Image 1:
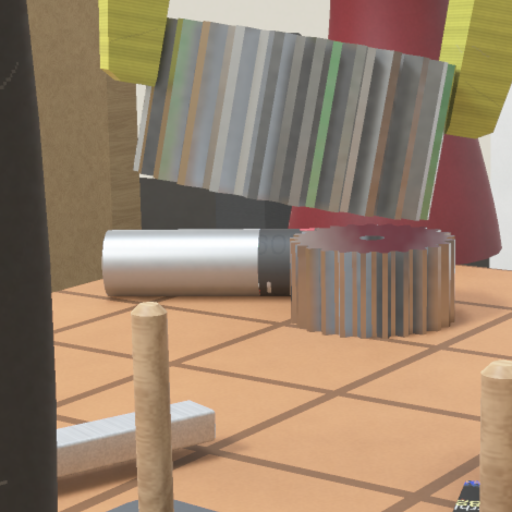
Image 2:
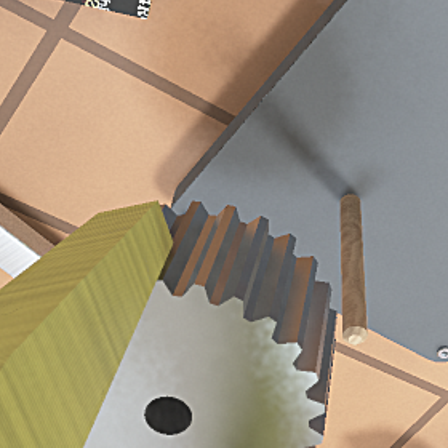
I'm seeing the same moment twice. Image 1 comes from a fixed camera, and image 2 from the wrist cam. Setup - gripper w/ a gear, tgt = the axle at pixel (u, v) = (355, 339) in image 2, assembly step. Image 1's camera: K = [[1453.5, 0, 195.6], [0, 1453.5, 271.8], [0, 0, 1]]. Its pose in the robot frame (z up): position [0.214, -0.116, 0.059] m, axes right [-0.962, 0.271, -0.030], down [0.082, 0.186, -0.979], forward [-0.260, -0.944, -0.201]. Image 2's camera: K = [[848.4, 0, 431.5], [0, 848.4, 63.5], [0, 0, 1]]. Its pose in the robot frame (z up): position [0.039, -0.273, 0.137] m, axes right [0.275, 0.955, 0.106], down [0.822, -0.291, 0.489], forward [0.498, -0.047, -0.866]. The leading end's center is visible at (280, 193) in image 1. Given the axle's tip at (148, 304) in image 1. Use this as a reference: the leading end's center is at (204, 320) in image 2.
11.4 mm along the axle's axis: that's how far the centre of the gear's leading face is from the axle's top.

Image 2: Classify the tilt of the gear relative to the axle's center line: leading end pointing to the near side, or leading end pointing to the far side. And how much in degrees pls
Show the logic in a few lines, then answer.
Leading end at (204, 320)
20 mm back along its center line: (174, 398)
If it were straight, that would be at (187, 416)
The difference has a component of 15.5 px to the near side
At about 4.35 px/mm, that's 15.5 / 4.35 = 3.6 mm
Its tail end leans asin(3.6 / 20) = 10° that way, so its leading end points to the far side
=> 10 degrees to the far side
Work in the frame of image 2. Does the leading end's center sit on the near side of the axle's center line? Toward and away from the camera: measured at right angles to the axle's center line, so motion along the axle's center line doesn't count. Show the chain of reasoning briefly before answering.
Image 2: leading end at (204, 320), axle at (355, 339)
Image 1: leading end at (280, 193), axle at (148, 304)
Let g be the gap along the axis, d the offset away from image 2's camera, and s the offset to the right in image 2
s ≈ -28.5 mm
In image 2 it looks -5.0 mm out along the axis: 0.73 g + 0.67 d + 0.07 s = -5.0
In image 1 it looks 21.4 mm across the axis (right is positive): -0.99 d - 0.17 s = 21.4
Solving: g = 11.2 mm, d = -16.7 mm
=> yes
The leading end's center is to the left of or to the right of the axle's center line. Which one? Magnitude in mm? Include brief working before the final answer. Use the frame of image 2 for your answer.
Leading end at (204, 320), axle at (355, 339)
Gap along the axis ≈ 11.4 mm
Pushed straight on, it lands at (211, 274)
Its miss has a component of 147.0 px left
Scale that way ≈ 5.16 px/mm
Offset = 147.0 / 5.16 = 28.5 mm
=> 28.5 mm left
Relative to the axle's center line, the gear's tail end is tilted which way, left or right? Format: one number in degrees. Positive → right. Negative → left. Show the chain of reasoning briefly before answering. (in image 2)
Leading end at (204, 320)
20 mm back along its center line: (174, 398)
If it were straight, that would be at (187, 416)
The difference has a component of 13.0 px left
At about 6.62 px/mm, that's 13.0 / 6.62 = 2.0 mm
Its tail end leans asin(2.0 / 20) = 6° that way, so its leading end points right
=> -6
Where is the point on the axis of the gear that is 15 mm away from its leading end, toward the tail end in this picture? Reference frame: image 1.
(296, 98)
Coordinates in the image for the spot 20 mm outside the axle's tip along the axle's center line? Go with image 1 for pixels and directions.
(143, 164)
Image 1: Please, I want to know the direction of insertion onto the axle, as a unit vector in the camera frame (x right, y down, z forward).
[0.03, 0.98, 0.20]
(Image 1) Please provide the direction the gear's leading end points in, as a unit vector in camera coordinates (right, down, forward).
[-0.16, 0.98, 0.13]
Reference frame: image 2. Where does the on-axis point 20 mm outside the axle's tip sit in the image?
(358, 424)
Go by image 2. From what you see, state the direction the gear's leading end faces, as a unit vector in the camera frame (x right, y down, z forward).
[-0.03, -0.32, 0.95]
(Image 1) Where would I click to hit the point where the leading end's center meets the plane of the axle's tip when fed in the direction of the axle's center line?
(281, 264)
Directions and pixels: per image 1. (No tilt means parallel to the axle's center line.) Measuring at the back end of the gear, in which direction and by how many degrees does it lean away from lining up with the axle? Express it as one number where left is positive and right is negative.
-11°
